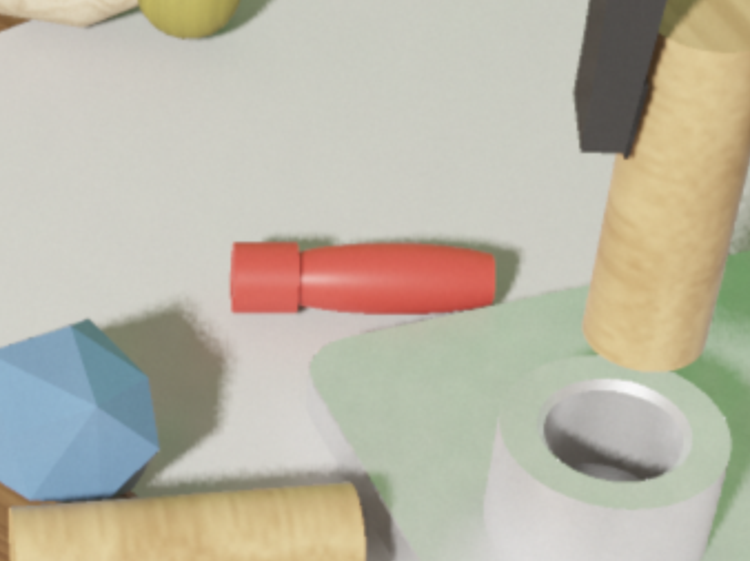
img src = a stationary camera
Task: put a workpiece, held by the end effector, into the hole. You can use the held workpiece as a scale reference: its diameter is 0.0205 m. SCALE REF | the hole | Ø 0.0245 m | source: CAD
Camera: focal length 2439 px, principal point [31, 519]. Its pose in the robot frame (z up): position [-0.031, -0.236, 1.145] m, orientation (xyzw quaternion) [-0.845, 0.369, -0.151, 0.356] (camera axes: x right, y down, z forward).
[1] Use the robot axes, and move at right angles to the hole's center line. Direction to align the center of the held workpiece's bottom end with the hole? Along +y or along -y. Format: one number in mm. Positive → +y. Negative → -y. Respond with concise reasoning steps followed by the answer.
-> Move right ≈ -1.4 mm, along [0.43, -0.90, 0.00]
Move to the far side ≈ 5.6 mm, along [0.90, 0.43, 0.00]
y: -1.4 × -0.9 + 5.6 × 0.43 = 3.7 mm
Answer: 3.7
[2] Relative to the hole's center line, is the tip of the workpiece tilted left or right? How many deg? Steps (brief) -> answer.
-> Tip at [644, 331]
50 mm back along its center line: [699, 81]
If it were straight, that would be at [699, 81]
The difference has a component of 0.0 px left
At about 6.71 px/mm, that's 0.0 / 6.71 = 0.0 mm
Its tail end leans asin(0.0 / 50) = 0° that way
Answer: 0°
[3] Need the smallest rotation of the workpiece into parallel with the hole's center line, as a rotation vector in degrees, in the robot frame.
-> [0, 0, 0]
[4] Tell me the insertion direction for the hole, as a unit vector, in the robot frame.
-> [0.00, 0.00, -1.00]
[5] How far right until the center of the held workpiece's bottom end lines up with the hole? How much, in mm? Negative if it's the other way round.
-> -1.4
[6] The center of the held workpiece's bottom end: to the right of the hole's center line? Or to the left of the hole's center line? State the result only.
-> right
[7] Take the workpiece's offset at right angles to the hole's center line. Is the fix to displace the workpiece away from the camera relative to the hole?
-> Yes
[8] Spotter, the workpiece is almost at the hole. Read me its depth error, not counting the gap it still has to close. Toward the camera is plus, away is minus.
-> +5.6 mm
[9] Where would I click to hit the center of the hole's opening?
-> [614, 429]
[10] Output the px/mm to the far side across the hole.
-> 3.7
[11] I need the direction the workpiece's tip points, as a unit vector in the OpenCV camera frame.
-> [0.01, 0.71, 0.70]
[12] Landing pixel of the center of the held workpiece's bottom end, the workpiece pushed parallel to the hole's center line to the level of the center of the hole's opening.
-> [617, 452]
